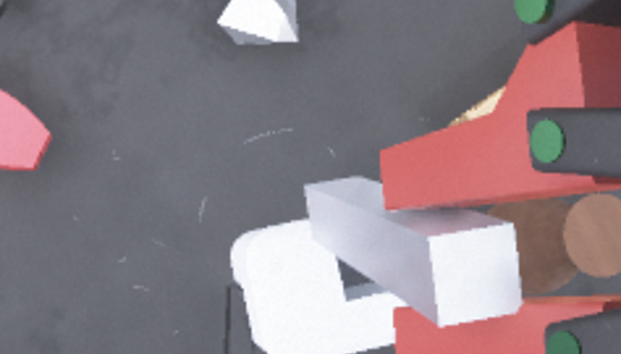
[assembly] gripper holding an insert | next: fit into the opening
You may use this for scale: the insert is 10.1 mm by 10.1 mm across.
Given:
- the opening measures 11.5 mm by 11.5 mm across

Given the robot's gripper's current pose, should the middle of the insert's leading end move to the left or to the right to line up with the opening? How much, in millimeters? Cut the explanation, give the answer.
7.7 mm right
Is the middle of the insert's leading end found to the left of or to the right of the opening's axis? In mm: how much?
7.7 mm left
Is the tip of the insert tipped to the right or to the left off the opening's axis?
left
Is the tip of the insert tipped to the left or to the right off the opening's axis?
left
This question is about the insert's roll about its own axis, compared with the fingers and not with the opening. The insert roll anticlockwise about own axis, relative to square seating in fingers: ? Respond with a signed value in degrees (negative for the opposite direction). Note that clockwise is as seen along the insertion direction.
5
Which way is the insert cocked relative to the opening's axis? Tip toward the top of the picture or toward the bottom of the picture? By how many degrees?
7° up
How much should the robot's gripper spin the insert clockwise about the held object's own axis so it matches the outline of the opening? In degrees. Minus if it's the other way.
-3
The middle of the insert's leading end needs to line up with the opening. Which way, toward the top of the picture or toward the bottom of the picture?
down
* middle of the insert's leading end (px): [335, 208]
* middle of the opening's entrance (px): [368, 265]
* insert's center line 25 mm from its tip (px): [365, 222]
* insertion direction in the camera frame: [0.05, -0.07, 1.00]
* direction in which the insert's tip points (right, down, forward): [0.02, -0.19, 0.98]
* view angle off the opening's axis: 11°
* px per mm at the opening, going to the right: 5.2
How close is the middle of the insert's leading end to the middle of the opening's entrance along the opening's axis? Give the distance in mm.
Can't tell exactly from nearly end-on: about 0 to 23 mm. A side view would settle it.
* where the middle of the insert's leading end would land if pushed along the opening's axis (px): [329, 209]
